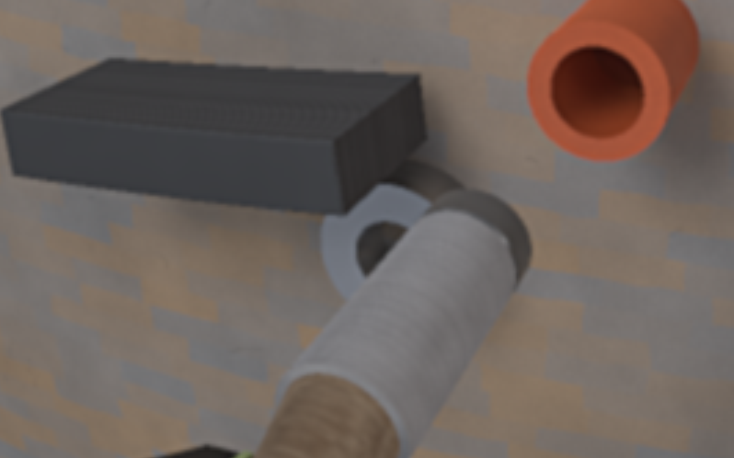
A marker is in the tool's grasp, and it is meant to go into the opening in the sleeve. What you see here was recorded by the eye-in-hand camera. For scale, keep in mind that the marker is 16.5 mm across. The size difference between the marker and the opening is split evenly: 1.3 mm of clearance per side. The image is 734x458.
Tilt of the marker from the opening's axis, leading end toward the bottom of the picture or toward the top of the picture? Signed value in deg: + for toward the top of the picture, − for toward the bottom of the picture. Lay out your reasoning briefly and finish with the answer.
Leading end at (479, 237)
30 mm back along its center line: (398, 348)
If it were straight, that would be at (400, 340)
The difference has a component of 8.0 px toward the bottom of the picture
At about 7.17 px/mm, that's 8.0 / 7.17 = 1.1 mm
Its rear end leans asin(1.1 / 30) = 2° that way, so its leading end points toward the top of the picture
=> 2

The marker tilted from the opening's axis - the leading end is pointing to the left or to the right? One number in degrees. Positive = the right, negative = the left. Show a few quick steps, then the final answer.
Leading end at (479, 237)
30 mm back along its center line: (398, 348)
If it were straight, that would be at (400, 340)
The difference has a component of 4.0 px to the left
At about 7.56 px/mm, that's 4.0 / 7.56 = 0.5 mm
Its rear end leans asin(0.5 / 30) = 1° that way, so its leading end points to the right
=> 1
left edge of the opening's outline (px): (550, 91)
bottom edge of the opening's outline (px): (599, 138)
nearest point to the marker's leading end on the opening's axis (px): (491, 230)
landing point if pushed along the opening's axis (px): (587, 99)
